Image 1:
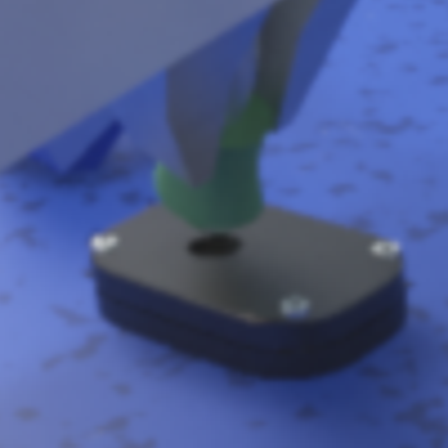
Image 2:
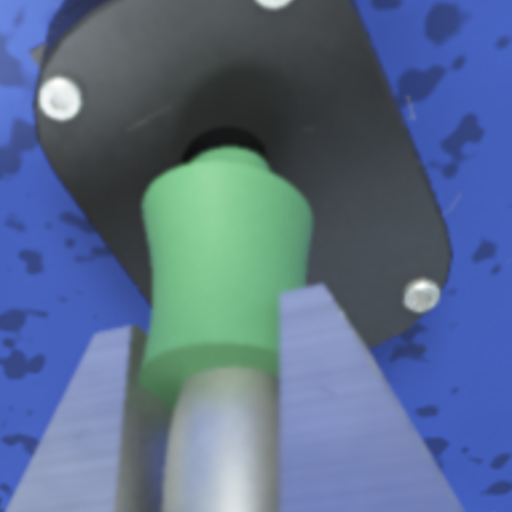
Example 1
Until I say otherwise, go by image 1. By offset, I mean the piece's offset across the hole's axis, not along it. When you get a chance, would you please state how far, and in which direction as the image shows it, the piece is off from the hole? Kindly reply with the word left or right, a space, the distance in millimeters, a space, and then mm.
left 1 mm
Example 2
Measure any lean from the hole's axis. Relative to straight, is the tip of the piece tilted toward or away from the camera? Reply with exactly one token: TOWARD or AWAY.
AWAY
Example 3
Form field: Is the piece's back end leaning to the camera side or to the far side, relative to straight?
The back end leans 22.6° to the camera side.
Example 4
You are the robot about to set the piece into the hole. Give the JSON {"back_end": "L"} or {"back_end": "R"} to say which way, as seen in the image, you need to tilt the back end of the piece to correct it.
{"back_end": "L"}
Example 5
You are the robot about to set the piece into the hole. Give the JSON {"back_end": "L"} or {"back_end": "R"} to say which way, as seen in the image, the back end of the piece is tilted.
{"back_end": "R"}
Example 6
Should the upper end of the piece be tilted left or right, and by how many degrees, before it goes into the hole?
Left, 5.9 degrees
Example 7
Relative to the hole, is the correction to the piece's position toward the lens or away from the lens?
Toward the lens
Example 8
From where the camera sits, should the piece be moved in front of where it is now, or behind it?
in front
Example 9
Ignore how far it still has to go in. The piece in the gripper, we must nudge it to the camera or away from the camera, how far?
To the camera, 2 mm.
